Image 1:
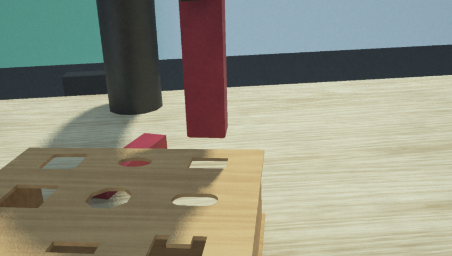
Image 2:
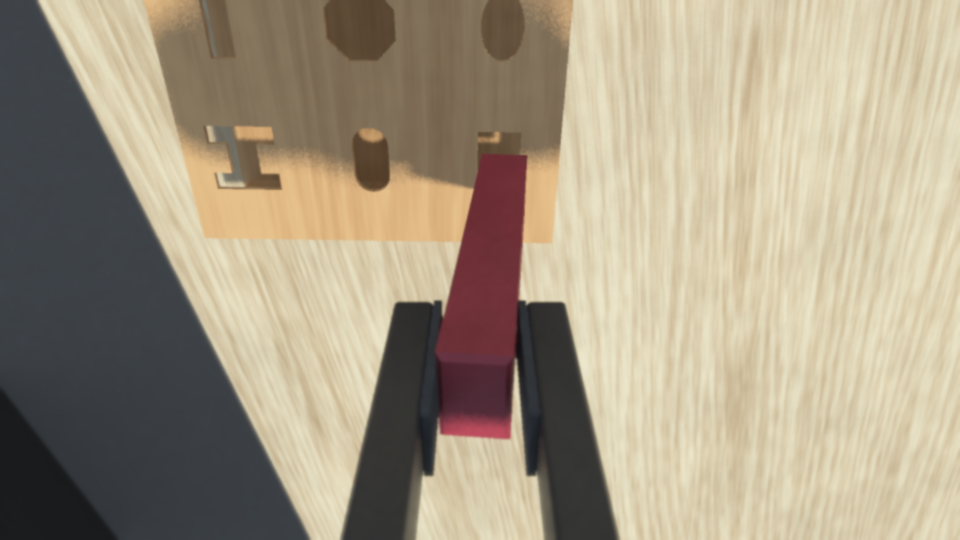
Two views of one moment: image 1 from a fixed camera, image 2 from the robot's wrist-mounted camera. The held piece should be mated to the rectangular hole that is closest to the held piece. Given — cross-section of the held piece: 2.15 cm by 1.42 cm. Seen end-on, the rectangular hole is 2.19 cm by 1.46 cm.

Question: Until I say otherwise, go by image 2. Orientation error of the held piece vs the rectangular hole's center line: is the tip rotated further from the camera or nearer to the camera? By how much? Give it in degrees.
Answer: nearer, 1 deg

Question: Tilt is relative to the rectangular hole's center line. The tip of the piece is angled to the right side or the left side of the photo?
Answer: It is angled to the right side.

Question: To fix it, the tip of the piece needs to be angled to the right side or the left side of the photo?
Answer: It needs to be angled to the left side.

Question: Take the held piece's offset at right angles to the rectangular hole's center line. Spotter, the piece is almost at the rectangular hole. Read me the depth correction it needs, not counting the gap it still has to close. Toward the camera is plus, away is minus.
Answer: +0.6 mm

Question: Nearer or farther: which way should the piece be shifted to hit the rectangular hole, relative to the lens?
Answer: Nearer
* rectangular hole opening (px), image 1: (208, 162)
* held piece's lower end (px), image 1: (207, 133)
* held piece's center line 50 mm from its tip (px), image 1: (204, 48)
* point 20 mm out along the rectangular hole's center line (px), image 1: (206, 130)
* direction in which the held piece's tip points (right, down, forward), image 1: [0.02, 0.91, 0.42]
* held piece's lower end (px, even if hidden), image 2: (504, 184)
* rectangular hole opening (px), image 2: (498, 162)
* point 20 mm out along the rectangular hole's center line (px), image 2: (499, 185)
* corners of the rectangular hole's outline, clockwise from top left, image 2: (477, 131), (521, 132), (518, 192), (477, 191)
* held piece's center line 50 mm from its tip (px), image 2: (492, 267)
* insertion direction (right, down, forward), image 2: [0.01, -0.52, 0.85]
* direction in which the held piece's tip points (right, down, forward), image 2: [0.09, -0.54, 0.84]
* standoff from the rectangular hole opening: 1.78 cm
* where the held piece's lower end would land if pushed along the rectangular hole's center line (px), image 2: (502, 164)
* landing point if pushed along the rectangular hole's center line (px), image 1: (209, 161)

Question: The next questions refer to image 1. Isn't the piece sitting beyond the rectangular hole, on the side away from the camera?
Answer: Yes

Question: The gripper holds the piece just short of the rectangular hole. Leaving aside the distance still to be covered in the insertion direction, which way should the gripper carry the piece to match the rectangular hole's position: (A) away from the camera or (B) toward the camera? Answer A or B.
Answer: B
